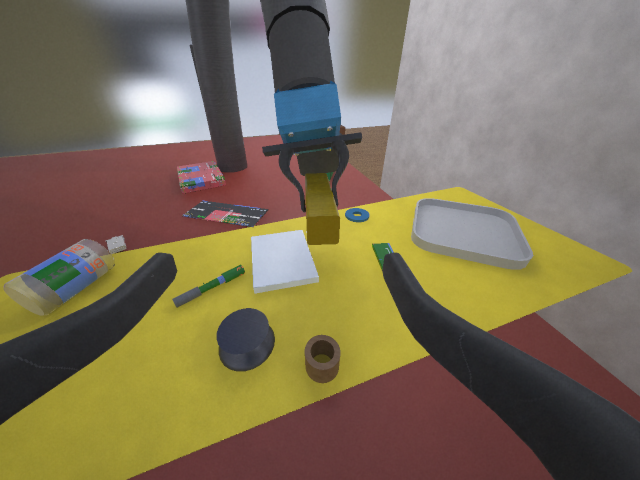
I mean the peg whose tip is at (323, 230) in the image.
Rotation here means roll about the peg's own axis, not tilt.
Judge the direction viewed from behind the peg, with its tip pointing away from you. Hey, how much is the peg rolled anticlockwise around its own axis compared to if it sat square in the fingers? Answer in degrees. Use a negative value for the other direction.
7
